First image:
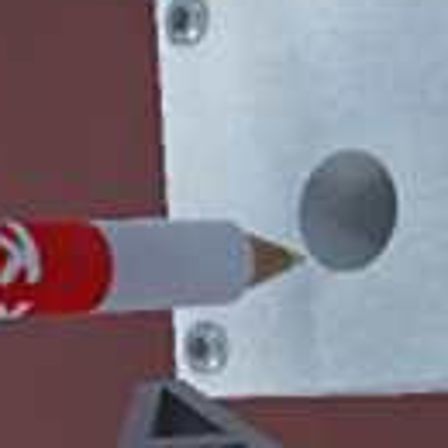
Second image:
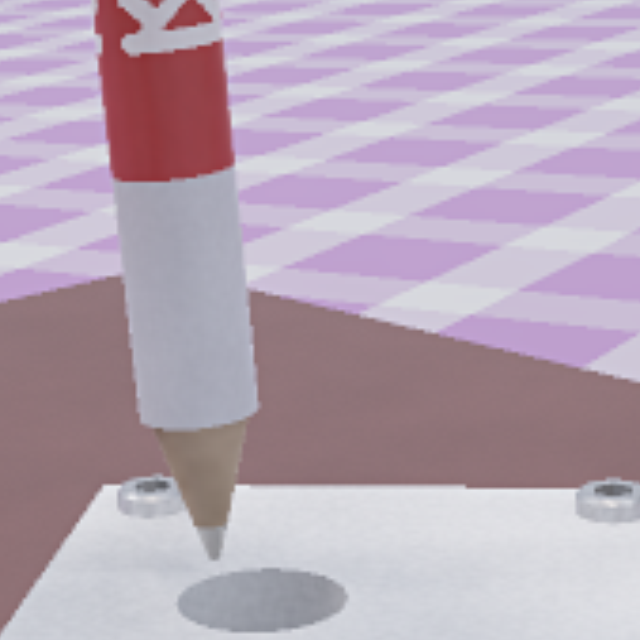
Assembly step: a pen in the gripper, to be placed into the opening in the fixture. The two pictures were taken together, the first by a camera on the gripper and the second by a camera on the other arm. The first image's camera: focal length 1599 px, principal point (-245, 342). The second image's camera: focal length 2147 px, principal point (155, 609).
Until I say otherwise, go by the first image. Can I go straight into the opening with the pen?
No. Tilt the pen's back end 3° up in the image, pivoting on its leading end. Move the pen 5.2 mm up in the image and 4.0 mm toward the camera. Then guide it straight in.
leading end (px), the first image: (303, 259)
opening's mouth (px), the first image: (346, 211)
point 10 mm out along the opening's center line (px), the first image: (275, 207)
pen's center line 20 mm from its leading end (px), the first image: (158, 264)
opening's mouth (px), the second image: (262, 599)
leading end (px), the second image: (214, 558)
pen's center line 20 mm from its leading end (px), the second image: (187, 302)
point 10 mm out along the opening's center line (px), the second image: (256, 471)
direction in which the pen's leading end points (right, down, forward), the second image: [0.11, 0.93, 0.36]
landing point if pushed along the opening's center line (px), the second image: (215, 574)
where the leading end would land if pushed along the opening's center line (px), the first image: (312, 259)
